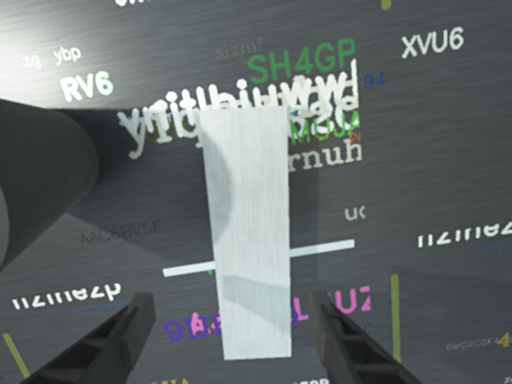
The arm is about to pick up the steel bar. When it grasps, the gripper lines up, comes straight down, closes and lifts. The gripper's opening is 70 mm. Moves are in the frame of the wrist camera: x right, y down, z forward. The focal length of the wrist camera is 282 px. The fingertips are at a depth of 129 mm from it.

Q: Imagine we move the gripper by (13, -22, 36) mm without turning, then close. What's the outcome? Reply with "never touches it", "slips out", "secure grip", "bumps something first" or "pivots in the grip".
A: secure grip

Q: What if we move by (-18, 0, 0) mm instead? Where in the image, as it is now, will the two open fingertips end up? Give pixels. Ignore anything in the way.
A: (114, 306) and (268, 304)

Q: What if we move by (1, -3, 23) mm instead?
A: (171, 284) and (301, 282)

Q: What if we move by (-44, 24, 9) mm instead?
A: (70, 349) and (214, 346)

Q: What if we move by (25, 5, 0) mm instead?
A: (209, 318) and (362, 315)

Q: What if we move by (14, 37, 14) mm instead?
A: (192, 368) and (330, 365)

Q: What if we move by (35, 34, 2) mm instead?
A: (231, 379) and (382, 376)

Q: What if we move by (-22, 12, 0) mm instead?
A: (106, 331) and (259, 329)
